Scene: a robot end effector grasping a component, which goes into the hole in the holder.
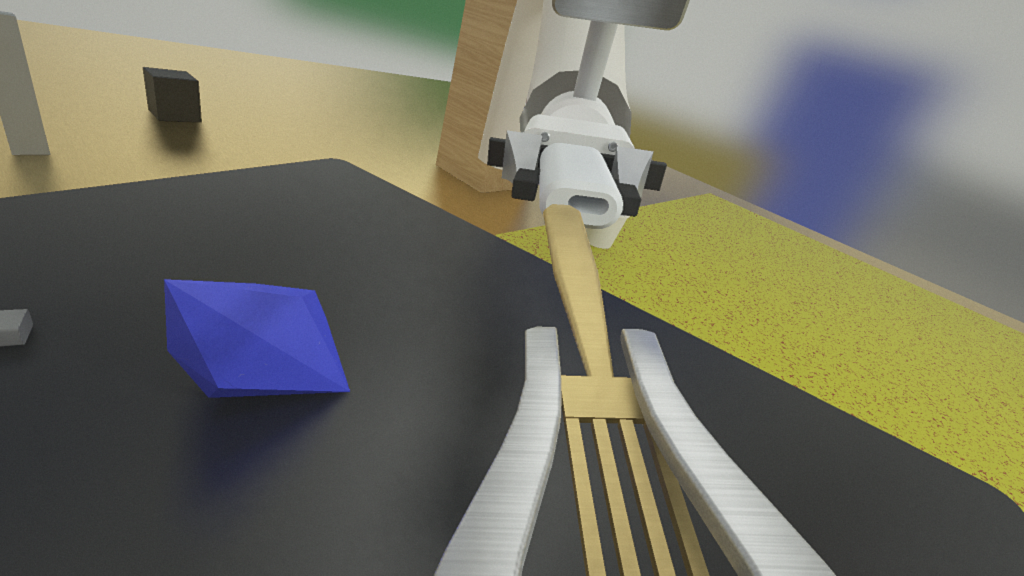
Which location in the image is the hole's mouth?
(588, 205)
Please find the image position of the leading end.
(560, 207)
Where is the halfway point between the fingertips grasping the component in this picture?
(588, 333)
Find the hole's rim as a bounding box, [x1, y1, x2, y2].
[567, 195, 609, 214]
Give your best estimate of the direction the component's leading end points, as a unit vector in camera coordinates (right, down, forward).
[-0.04, -0.65, 0.76]
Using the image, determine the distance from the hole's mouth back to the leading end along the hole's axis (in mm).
11.4 mm
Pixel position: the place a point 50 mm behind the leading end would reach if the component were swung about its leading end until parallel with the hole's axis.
(567, 278)
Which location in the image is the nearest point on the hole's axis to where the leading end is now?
(591, 216)
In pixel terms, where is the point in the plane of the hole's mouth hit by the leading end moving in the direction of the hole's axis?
(559, 196)
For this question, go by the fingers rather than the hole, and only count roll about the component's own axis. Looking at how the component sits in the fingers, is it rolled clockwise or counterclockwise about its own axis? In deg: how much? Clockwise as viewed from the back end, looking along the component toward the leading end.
Clockwise, 5 degrees
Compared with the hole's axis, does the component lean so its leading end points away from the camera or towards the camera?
Towards
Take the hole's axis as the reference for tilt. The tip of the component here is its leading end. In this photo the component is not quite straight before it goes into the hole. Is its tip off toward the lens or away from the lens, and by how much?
Toward the lens, 12°
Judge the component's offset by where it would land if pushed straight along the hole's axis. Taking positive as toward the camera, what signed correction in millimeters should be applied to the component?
-5.3 mm
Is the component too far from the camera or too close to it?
Too close to the camera, by 5.3 mm.
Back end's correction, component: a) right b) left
b
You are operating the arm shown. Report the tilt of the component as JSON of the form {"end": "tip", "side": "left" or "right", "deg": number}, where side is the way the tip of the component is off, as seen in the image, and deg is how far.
{"end": "tip", "side": "left", "deg": 3}
